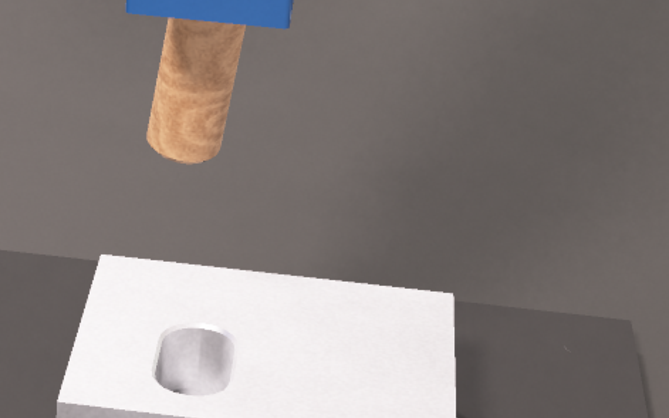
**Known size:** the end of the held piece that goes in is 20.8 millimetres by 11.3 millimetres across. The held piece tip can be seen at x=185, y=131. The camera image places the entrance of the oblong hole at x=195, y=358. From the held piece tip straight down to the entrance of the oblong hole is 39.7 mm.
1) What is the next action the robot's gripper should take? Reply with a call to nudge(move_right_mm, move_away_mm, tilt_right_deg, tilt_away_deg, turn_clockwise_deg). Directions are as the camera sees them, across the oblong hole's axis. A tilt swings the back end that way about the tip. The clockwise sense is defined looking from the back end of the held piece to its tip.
nudge(4.2, -0.1, -6, 7, 0)
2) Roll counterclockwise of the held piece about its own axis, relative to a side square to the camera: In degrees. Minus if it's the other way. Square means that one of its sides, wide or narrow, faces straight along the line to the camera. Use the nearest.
-1
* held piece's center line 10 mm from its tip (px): x=196, y=75
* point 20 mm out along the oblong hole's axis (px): x=204, y=247
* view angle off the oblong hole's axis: 59 degrees
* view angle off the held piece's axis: 58 degrees
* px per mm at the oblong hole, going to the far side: 3.2
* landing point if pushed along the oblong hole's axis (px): x=169, y=355
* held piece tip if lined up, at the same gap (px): x=213, y=133
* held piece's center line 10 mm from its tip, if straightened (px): x=190, y=71
